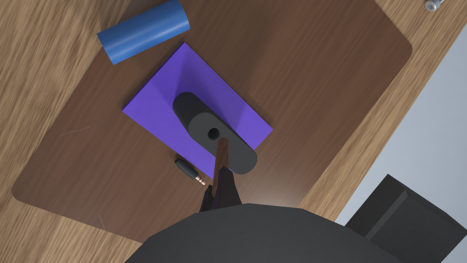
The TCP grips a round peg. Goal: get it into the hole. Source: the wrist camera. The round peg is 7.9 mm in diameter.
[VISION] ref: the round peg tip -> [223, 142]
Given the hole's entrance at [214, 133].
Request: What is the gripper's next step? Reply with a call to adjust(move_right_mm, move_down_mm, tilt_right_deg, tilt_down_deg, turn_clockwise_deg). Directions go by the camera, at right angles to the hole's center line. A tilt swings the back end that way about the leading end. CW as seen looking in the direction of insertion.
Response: adjust(2.8, 5.7, 20, 8, 0)
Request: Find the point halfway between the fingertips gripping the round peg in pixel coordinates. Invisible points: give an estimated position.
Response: [218, 180]
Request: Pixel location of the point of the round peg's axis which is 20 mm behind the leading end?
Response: [222, 152]
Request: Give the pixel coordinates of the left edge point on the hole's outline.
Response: [208, 134]
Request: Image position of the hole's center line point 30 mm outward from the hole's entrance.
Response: [228, 150]
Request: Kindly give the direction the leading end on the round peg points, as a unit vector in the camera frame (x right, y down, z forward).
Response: [-0.01, -0.26, 0.96]
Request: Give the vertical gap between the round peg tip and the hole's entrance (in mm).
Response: 28.4
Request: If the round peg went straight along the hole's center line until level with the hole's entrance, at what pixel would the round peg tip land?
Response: [210, 127]
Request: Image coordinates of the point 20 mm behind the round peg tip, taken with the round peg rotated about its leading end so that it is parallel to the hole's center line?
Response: [234, 155]
